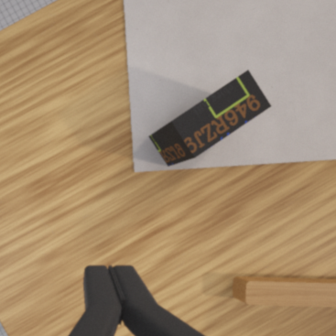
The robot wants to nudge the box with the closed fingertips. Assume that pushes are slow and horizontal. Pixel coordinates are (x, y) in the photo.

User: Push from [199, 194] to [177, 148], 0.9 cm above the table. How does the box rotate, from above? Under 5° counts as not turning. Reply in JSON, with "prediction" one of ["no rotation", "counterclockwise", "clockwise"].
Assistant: {"prediction": "clockwise"}

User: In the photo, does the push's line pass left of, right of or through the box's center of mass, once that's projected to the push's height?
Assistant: Left of it

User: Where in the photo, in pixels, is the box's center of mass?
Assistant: [204, 122]

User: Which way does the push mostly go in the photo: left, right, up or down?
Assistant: up
